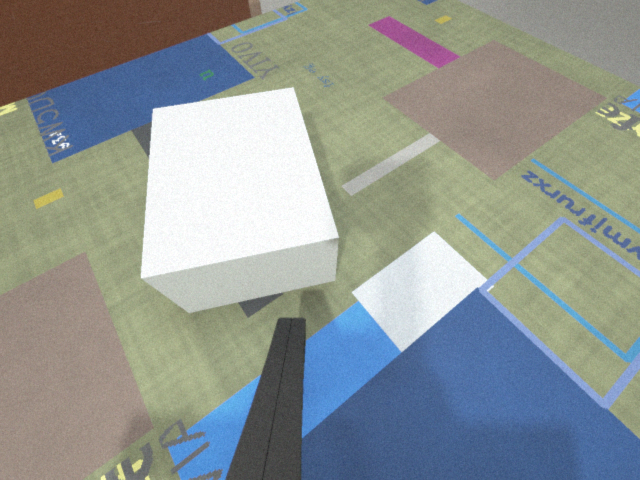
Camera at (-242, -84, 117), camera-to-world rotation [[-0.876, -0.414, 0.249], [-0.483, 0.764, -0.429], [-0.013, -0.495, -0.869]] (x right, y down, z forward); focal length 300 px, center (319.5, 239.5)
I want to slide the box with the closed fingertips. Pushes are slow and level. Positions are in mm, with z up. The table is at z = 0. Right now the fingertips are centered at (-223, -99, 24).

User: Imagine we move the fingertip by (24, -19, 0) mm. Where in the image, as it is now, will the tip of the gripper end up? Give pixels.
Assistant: (262, 245)

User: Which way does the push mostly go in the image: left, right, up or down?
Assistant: up

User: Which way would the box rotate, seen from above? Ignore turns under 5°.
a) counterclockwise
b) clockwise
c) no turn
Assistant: c

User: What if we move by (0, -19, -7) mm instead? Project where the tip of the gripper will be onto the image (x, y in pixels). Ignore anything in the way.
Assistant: (322, 282)

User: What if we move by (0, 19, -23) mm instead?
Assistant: (270, 390)
